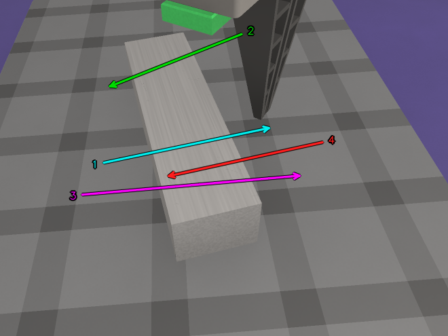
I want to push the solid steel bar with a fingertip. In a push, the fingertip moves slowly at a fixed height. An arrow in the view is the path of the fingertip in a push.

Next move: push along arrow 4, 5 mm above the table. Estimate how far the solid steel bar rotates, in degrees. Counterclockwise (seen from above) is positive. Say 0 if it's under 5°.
-30
